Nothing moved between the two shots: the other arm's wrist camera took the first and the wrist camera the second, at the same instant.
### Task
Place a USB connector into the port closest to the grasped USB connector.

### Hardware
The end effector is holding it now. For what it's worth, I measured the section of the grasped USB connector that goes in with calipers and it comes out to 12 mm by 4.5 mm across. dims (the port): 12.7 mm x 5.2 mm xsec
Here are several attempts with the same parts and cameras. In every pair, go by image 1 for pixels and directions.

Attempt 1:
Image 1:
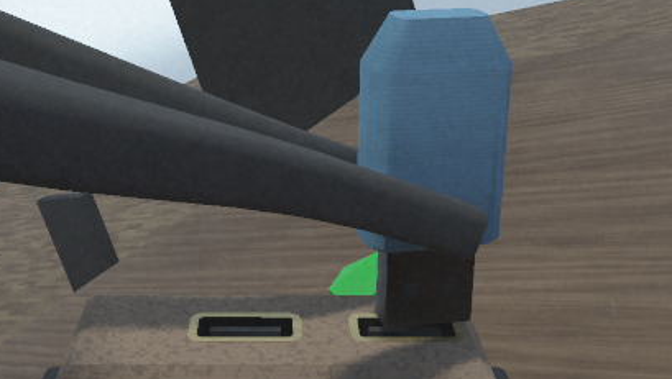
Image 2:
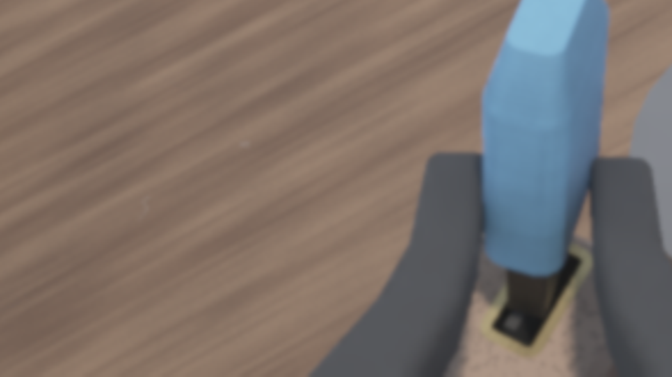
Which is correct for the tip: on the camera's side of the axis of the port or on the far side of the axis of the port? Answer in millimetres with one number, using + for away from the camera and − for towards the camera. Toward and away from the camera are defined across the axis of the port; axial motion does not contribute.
1.3
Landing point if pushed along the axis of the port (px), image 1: [422, 323]
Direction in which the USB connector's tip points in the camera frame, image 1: [0.00, 0.96, 0.28]

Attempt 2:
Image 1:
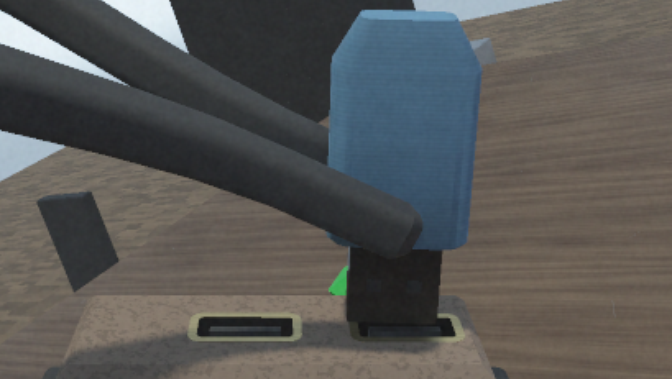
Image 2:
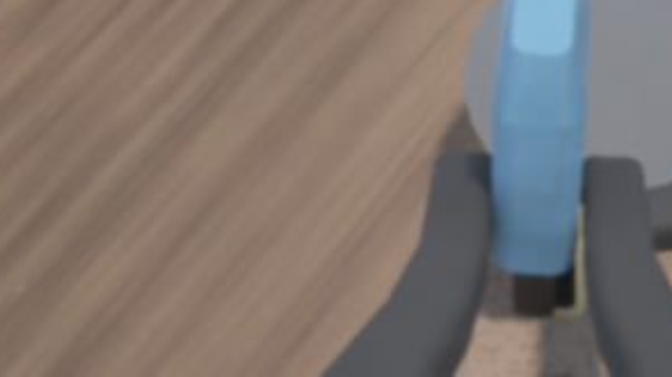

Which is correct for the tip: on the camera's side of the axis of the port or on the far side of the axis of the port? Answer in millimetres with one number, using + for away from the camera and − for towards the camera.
1.5
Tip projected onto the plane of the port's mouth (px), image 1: [390, 320]
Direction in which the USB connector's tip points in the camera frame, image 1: [-0.02, 0.95, 0.30]

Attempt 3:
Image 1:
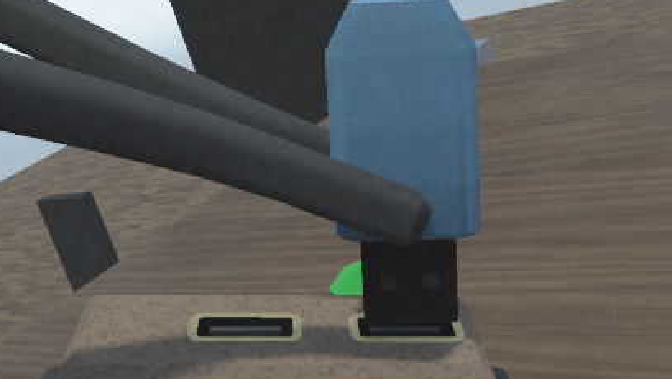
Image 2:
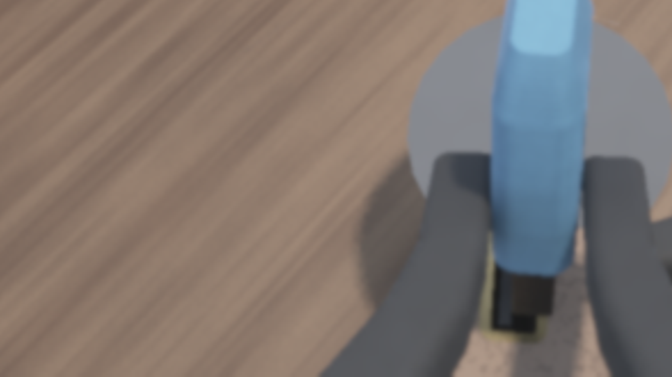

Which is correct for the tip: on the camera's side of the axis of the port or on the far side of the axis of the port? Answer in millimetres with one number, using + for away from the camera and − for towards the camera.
-2.2
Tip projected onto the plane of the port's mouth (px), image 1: [409, 336]
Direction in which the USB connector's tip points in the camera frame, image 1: [0.07, 0.98, 0.20]

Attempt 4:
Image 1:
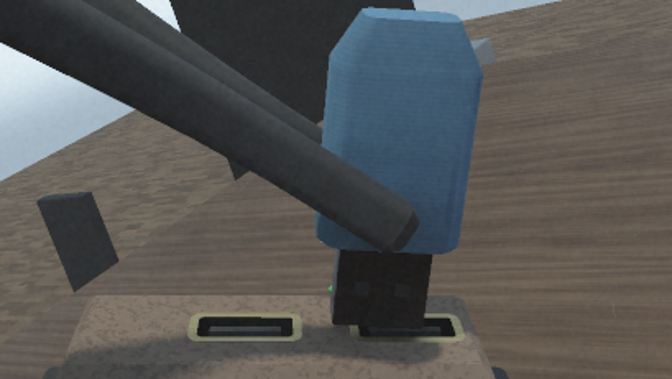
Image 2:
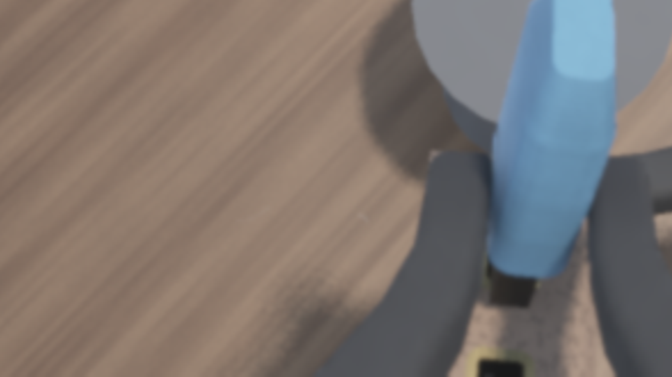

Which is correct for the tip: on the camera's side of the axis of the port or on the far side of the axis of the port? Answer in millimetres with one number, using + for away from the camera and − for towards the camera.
-0.6
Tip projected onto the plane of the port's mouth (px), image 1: [375, 327]
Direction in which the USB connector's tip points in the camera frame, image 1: [-0.07, 0.95, 0.31]
